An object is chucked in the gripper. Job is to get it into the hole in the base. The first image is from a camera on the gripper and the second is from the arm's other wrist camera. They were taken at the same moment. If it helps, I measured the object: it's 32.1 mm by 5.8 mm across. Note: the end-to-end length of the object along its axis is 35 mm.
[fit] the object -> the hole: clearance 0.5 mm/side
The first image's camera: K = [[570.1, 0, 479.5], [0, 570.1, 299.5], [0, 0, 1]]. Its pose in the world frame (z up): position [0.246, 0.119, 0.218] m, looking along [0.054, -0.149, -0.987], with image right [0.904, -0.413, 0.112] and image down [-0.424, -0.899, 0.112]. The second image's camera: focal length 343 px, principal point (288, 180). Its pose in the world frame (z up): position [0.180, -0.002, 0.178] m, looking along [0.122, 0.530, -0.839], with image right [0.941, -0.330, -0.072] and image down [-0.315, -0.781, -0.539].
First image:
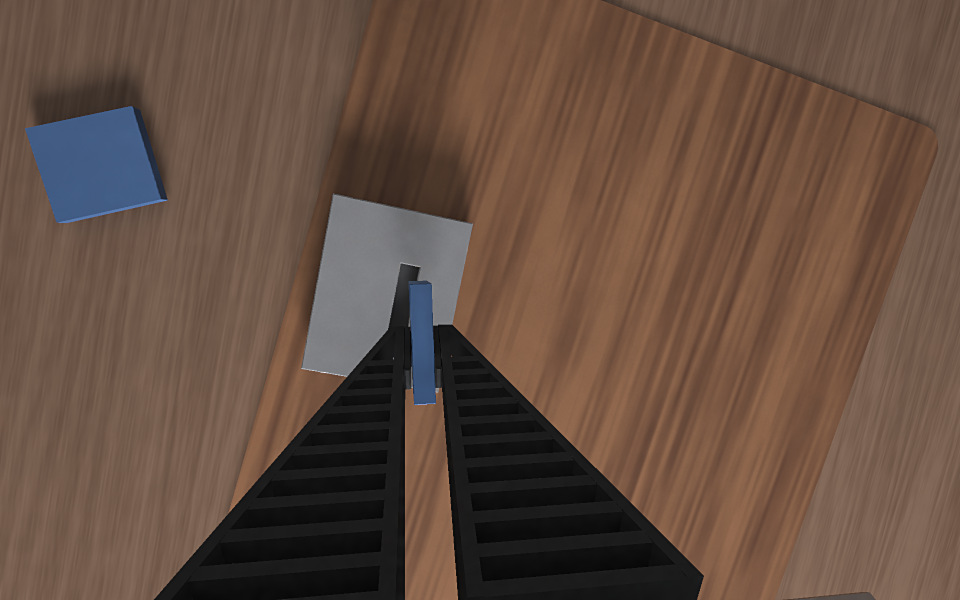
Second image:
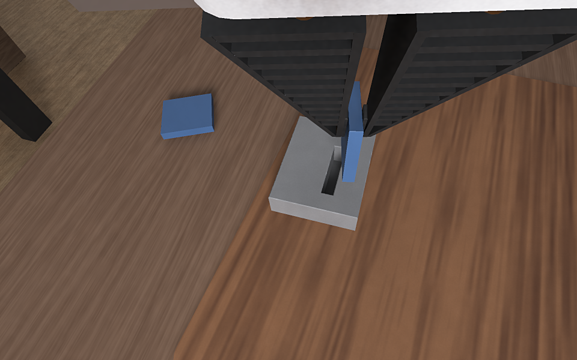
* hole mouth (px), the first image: (401, 311)
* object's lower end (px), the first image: (419, 330)
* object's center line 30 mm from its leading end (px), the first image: (422, 341)
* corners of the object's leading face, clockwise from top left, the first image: (408, 281), (426, 280), (430, 378), (412, 379)
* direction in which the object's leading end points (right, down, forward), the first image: [-0.13, -0.05, 0.99]
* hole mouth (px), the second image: (333, 169)
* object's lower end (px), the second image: (347, 156)
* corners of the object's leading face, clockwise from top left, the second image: (340, 134), (351, 134), (354, 182), (342, 182)
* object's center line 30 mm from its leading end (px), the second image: (353, 113)
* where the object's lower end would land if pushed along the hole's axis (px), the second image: (344, 175)
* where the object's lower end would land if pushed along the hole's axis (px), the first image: (419, 322)

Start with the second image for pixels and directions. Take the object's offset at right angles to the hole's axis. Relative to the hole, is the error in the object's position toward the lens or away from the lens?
Toward the lens

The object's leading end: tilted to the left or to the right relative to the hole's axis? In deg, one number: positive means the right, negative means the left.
-1

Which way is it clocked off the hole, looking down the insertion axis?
Counterclockwise

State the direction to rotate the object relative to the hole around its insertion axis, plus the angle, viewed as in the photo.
clockwise, 13°

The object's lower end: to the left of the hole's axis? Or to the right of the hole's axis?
right

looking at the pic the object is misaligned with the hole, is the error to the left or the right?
to the right

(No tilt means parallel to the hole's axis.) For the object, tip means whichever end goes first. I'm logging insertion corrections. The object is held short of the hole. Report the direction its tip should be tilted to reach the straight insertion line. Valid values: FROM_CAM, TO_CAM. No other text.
FROM_CAM

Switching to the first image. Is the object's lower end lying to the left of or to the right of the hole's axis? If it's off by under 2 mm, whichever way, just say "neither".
right

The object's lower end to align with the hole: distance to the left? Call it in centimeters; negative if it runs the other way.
0.6

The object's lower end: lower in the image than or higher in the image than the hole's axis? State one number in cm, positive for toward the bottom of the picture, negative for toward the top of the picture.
0.4

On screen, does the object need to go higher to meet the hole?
Yes
